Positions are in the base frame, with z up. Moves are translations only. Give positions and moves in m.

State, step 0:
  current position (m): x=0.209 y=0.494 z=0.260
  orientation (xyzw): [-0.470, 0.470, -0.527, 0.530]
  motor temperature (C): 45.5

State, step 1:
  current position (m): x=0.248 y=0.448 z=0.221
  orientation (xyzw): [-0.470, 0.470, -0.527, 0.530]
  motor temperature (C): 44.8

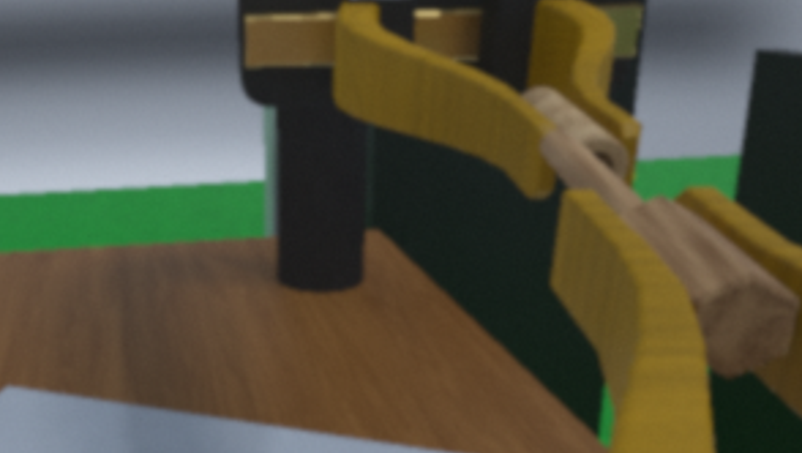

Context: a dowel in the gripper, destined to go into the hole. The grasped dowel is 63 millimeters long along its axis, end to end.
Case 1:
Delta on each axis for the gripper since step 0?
x=0.039 y=-0.046 z=-0.039
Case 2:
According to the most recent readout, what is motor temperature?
44.8 C
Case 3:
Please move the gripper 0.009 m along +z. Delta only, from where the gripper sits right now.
x=0.000 y=0.000 z=0.009
